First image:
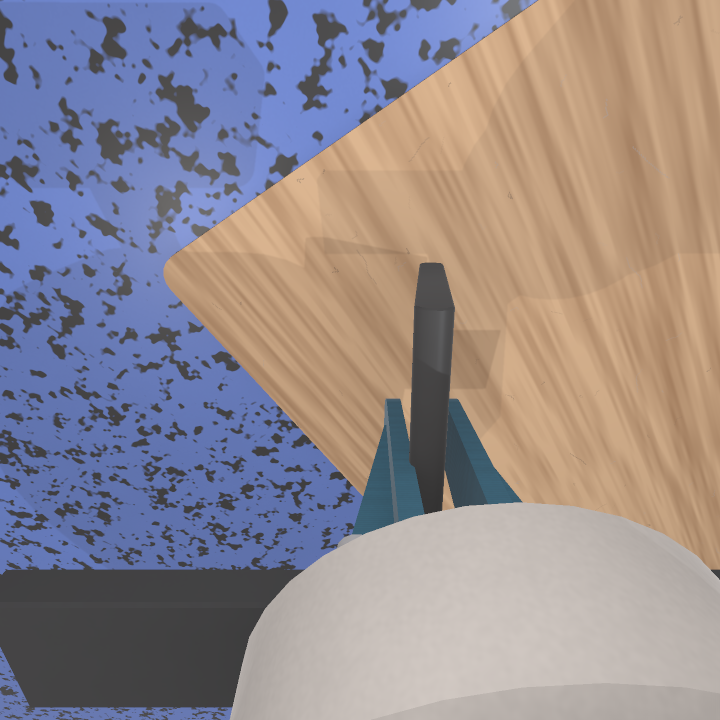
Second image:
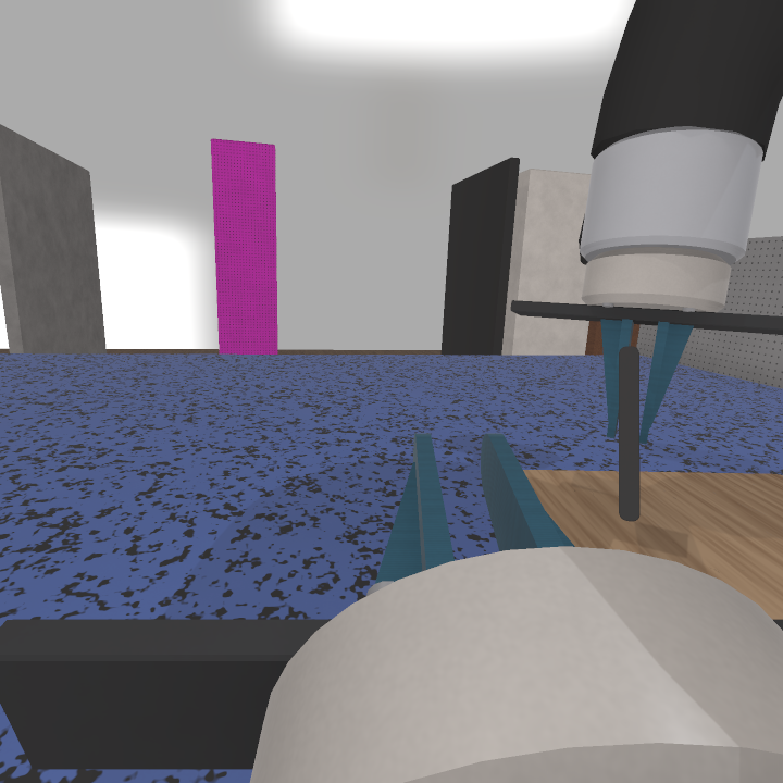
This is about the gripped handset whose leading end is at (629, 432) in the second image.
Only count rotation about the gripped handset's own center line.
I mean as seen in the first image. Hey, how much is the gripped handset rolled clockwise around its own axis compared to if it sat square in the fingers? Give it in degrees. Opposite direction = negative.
8
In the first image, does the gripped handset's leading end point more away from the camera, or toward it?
Away
